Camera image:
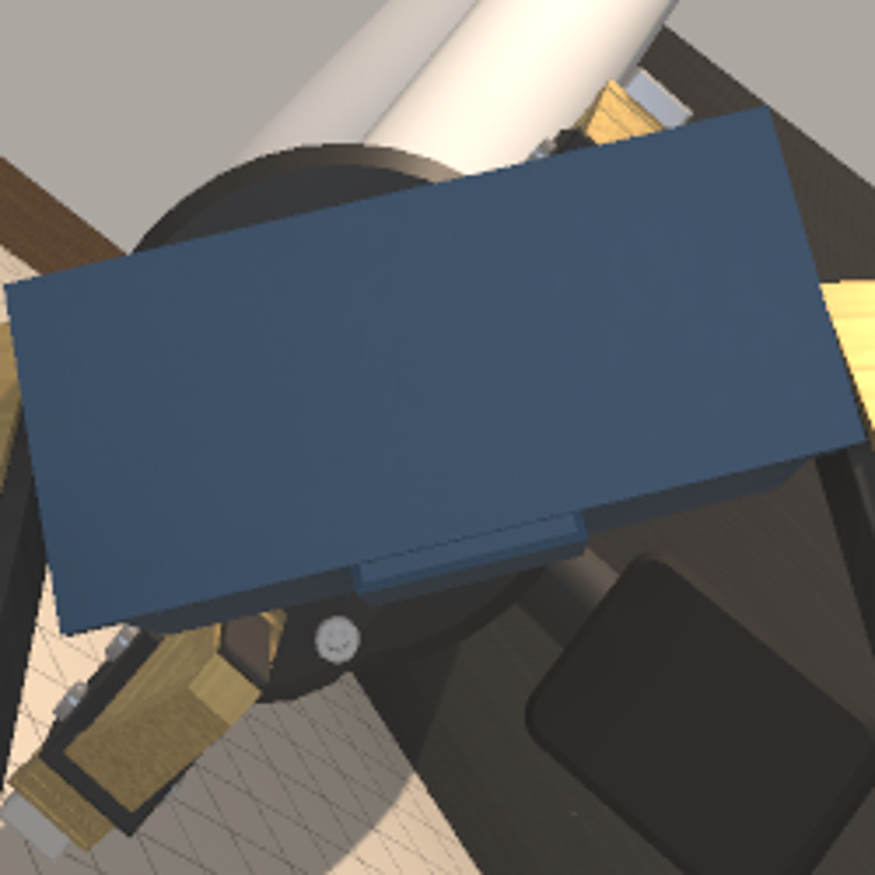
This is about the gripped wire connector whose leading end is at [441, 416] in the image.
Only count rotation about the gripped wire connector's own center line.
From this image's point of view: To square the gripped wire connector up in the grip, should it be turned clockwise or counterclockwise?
Clockwise
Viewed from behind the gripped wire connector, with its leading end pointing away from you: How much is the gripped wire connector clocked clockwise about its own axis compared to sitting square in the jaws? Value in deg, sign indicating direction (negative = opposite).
-10
